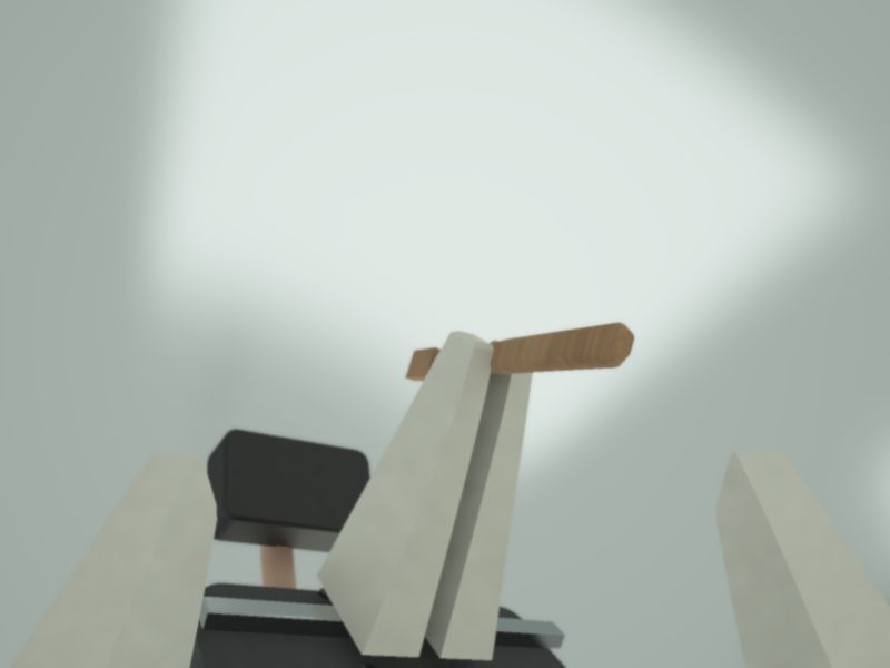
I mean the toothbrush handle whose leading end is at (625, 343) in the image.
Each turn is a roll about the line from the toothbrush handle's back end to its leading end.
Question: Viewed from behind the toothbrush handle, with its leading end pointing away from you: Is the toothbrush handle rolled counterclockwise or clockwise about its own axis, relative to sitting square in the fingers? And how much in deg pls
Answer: Counterclockwise, 8 degrees

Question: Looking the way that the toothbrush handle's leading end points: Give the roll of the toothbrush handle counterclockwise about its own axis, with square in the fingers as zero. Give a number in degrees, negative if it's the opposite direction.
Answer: 8

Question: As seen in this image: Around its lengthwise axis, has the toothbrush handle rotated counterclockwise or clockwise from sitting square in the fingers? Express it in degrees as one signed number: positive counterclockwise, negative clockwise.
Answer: -8
